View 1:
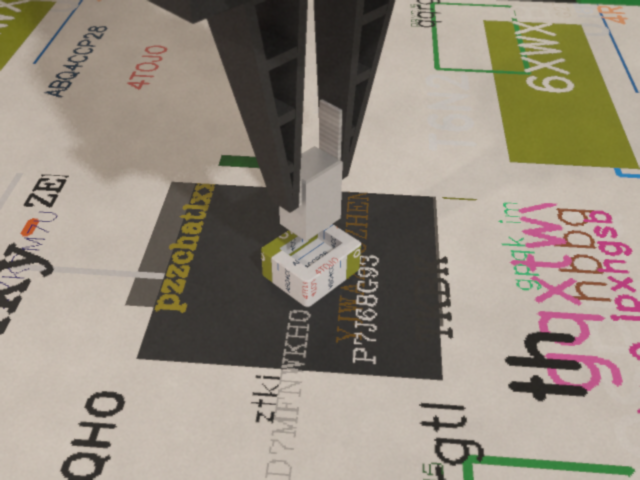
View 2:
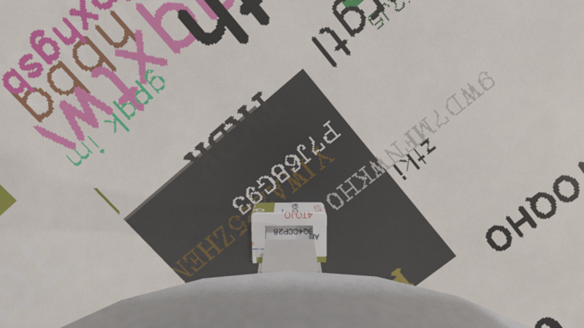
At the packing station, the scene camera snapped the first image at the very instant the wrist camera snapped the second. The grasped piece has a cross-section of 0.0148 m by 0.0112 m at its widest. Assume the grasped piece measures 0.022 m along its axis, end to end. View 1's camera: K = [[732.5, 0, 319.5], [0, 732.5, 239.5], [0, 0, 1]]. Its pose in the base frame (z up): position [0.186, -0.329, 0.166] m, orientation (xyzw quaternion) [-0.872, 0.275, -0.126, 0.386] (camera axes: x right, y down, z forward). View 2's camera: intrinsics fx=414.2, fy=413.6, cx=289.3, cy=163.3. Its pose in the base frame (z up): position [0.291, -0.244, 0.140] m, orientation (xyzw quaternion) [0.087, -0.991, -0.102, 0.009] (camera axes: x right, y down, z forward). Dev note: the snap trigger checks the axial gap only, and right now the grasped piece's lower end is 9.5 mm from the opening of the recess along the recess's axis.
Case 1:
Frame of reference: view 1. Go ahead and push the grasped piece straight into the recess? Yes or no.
Yes. It's lined up and straight, so push it straight in.
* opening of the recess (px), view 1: (311, 245)
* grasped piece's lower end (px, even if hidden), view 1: (310, 222)
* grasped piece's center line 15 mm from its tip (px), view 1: (310, 183)
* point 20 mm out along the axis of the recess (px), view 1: (311, 195)
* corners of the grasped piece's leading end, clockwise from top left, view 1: (283, 225), (314, 205), (337, 219), (306, 240)
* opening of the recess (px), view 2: (289, 242)
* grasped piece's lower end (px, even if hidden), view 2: (289, 255)
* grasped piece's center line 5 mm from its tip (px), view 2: (289, 262)
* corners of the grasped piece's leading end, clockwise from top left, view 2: (267, 240), (311, 240), (311, 270), (268, 270)
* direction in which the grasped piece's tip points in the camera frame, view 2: [0.00, -0.20, 0.98]
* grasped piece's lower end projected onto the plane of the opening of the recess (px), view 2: (289, 243)
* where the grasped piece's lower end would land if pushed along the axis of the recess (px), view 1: (310, 245)
